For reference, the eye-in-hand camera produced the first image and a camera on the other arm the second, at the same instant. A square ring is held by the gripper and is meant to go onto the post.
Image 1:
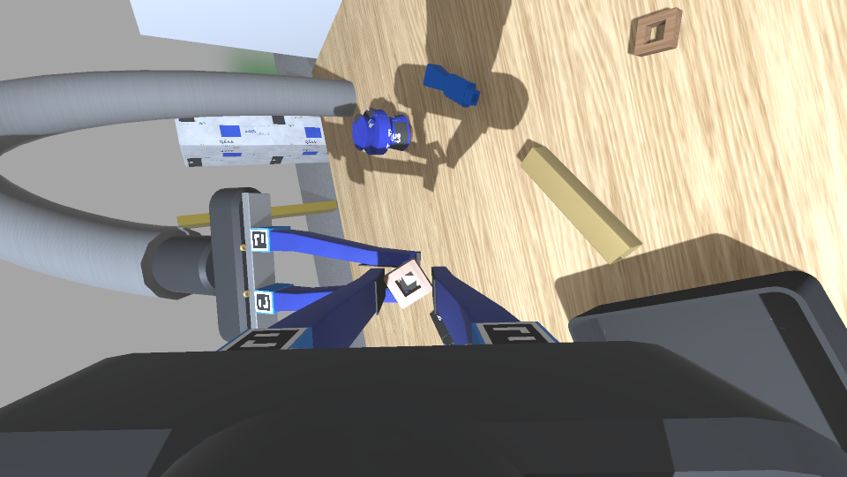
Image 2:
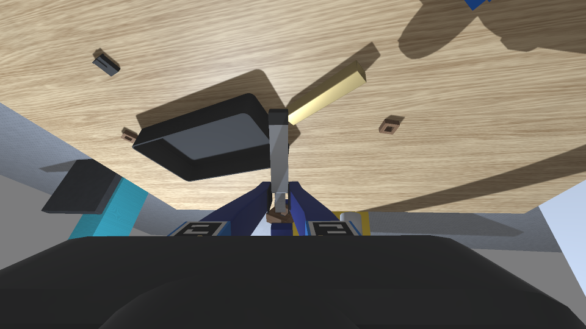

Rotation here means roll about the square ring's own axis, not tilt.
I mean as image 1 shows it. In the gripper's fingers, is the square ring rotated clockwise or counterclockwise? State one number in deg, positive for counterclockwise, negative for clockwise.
31
